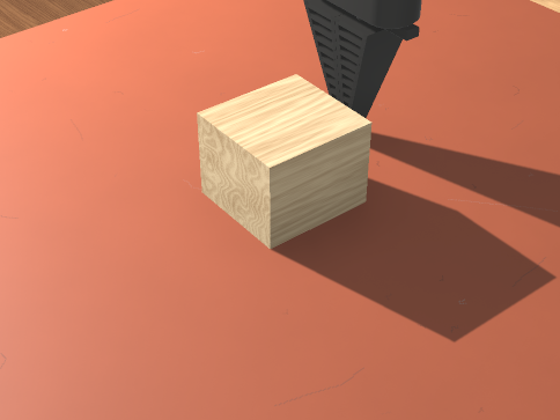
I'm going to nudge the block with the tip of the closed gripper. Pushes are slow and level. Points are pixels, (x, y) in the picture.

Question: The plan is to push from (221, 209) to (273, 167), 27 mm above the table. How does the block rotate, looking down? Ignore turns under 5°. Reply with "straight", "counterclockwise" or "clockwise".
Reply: straight
